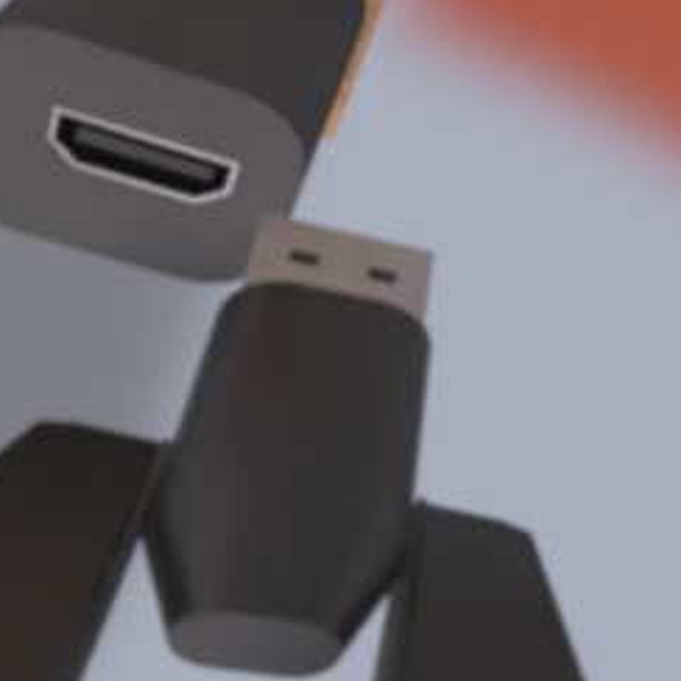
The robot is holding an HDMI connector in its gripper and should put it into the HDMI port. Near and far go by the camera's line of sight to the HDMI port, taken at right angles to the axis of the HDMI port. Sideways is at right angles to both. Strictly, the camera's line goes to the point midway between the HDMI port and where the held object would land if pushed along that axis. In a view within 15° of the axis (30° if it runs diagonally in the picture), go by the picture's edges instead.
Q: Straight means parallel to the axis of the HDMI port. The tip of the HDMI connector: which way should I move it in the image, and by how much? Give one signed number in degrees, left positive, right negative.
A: -3°
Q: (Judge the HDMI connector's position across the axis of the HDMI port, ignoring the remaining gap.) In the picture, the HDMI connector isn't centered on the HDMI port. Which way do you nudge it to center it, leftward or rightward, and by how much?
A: Leftward, 17.9 mm
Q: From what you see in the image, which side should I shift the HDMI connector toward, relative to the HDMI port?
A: The left
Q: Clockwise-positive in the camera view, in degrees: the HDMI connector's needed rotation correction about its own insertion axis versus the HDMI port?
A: 2°
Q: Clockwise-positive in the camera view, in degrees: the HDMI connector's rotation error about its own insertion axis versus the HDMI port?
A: -2°
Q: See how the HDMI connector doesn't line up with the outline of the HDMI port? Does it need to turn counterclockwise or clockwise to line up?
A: clockwise
